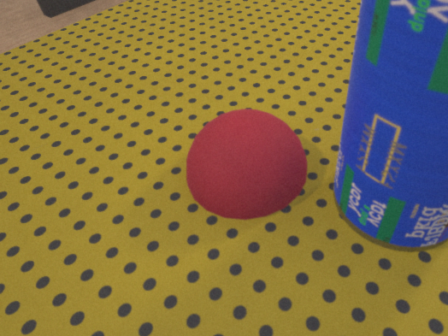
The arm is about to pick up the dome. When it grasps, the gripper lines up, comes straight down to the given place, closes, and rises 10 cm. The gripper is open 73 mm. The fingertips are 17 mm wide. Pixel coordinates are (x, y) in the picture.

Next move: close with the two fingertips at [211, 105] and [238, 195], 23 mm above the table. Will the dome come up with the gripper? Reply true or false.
false
